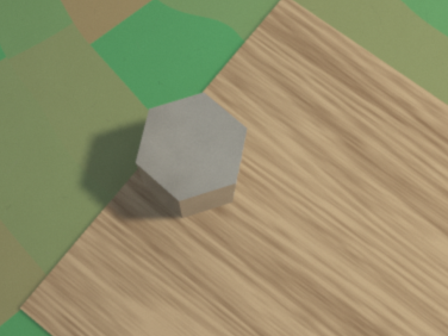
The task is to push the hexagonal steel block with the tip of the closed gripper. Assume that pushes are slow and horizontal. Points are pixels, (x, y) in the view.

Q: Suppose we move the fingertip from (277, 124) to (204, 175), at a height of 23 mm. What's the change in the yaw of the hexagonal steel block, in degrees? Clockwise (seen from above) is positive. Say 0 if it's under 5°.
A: 30
